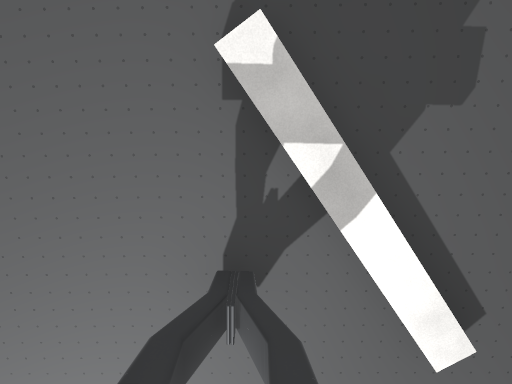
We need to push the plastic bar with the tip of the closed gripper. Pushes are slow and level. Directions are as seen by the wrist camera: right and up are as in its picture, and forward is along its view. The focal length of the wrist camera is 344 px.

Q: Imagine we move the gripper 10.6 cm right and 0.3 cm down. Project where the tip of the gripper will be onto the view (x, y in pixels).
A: (439, 293)

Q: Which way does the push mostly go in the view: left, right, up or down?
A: right

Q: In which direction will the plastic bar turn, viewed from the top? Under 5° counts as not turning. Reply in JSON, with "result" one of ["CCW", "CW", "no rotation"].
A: {"result": "CCW"}
